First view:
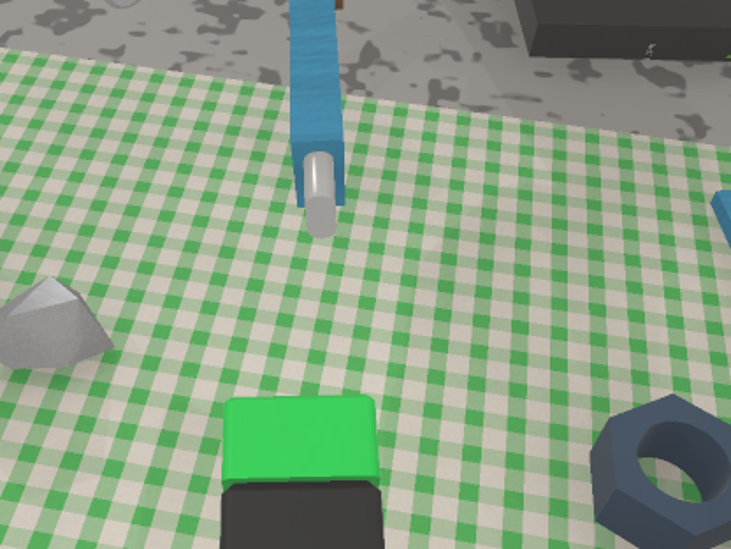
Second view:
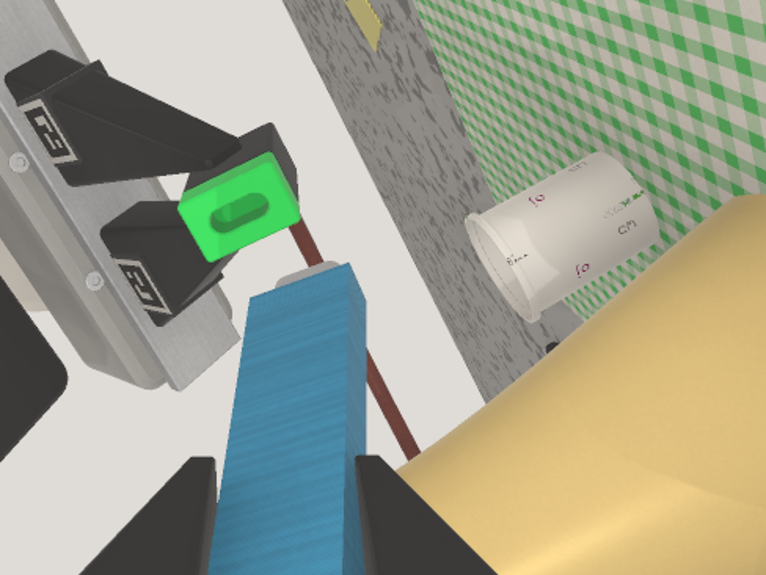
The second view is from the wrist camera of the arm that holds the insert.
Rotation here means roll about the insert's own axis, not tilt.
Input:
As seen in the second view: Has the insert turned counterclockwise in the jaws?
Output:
Yes
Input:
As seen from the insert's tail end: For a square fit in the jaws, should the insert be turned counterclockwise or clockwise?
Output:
Clockwise
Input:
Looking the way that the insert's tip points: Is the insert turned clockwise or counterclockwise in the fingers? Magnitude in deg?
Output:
Counterclockwise, 23°
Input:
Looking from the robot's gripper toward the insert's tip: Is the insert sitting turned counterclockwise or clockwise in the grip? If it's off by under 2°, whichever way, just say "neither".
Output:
Counterclockwise
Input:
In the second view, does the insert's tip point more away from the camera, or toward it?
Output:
Away
